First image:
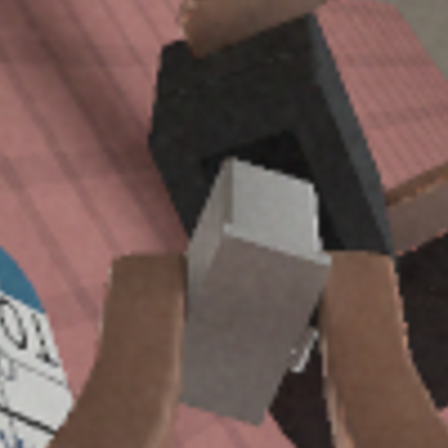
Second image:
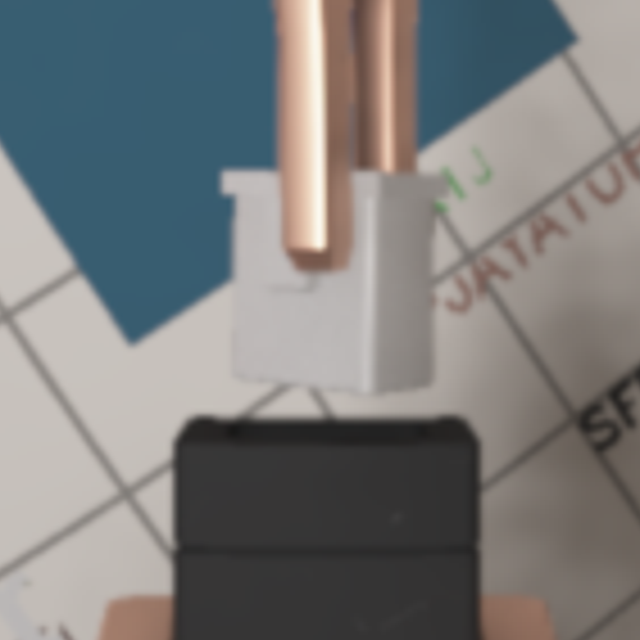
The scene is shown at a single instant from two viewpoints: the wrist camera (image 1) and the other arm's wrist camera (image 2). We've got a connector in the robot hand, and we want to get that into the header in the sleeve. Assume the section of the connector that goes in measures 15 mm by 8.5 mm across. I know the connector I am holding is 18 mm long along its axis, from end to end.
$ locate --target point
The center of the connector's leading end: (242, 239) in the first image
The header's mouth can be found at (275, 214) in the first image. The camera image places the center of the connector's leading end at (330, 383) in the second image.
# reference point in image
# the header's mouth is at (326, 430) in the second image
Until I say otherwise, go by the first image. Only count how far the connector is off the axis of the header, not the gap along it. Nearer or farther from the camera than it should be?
farther
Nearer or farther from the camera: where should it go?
nearer
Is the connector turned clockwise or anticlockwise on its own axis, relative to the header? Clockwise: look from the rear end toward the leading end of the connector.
Clockwise
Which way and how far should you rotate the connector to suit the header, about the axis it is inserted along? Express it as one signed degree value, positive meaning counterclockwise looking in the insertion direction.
+41°
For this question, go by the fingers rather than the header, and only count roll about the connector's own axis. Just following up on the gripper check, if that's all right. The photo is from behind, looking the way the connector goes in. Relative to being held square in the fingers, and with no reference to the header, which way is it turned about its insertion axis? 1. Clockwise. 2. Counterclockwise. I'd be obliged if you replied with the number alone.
1
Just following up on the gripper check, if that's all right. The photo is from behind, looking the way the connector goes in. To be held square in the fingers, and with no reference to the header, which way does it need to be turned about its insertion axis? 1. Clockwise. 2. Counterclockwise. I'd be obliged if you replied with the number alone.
2
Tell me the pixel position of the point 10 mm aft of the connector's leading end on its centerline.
(242, 290)
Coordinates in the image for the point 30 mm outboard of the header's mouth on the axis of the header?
(282, 386)
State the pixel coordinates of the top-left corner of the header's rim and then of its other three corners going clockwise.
(196, 158), (293, 127), (352, 267), (258, 297)
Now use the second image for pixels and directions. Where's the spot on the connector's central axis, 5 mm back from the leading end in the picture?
(331, 323)
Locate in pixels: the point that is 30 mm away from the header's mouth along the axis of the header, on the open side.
(326, 61)
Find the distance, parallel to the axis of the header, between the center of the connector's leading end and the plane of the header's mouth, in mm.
3.5 mm
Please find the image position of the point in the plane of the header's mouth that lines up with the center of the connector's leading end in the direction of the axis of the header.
(330, 425)
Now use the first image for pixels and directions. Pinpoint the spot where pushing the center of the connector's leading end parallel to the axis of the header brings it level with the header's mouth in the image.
(242, 222)
